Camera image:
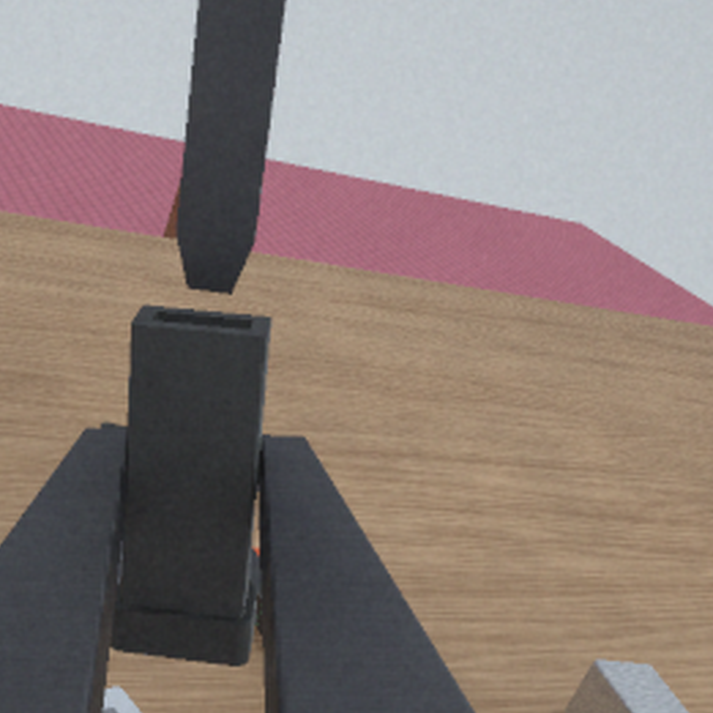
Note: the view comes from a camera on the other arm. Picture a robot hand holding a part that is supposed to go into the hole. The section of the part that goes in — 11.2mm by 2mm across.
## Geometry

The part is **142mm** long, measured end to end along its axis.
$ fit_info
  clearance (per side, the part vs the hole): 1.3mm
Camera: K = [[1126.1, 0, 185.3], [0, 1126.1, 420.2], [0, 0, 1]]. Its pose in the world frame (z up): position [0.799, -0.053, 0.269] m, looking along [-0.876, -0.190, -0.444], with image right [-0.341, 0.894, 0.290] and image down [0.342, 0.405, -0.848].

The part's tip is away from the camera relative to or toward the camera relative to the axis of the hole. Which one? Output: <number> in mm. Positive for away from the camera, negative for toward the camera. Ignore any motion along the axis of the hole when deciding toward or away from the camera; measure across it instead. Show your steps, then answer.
Leading end at (209, 290), hole at (202, 320)
Gap along the axis ≈ 2.8 mm
Pushed straight in, it lands at (208, 308)
Its miss has a component of 11.7 px away from the camera
Scale that way ≈ 2.05 px/mm
Offset = 11.7 / 2.05 = 5.7 mm
So: 5.7

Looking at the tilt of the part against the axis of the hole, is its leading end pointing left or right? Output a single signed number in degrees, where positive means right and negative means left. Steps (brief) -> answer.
Leading end at (209, 290)
30 mm back along its center line: (233, 76)
If it were straight, that would be at (223, 74)
The difference has a component of 10.1 px right
At about 7.48 px/mm, that's 10.1 / 7.48 = 1.4 mm
Its tail end leans asin(1.4 / 30) = 3° that way, so its leading end points left
So: -3

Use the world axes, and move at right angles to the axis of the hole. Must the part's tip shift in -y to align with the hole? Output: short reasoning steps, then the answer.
Move right ≈ -0.7 mm, along [-0.31, 0.92, 0.24]
Move away from the camera ≈ -5.7 mm, along [-0.95, -0.30, -0.08]
y: -0.7 × 0.92 + -5.7 × -0.3 = 1.1 mm
So: no

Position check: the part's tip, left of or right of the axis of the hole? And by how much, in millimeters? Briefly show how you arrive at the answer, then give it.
Leading end at (209, 290), hole at (202, 320)
Gap along the axis ≈ 2.8 mm
Pushed straight in, it lands at (208, 308)
Its miss has a component of 5.1 px right
Scale that way ≈ 6.99 px/mm
Offset = 5.1 / 6.99 = 0.7 mm
So: right, 0.7 mm

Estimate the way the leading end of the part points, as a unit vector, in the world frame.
[-0.03, 0.20, -0.98]

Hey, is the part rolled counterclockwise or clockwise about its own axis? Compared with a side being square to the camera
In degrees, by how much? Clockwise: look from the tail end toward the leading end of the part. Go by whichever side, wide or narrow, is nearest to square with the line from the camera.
clockwise, 5°

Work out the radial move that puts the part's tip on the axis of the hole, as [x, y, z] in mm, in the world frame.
[5.7, 1.0, 0.3]

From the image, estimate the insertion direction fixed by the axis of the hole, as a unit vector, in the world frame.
[0.00, 0.25, -0.97]
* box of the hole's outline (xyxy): [151, 311, 253, 329]
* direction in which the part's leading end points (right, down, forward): [-0.10, 0.90, 0.42]
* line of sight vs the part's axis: 72°
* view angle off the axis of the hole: 73°
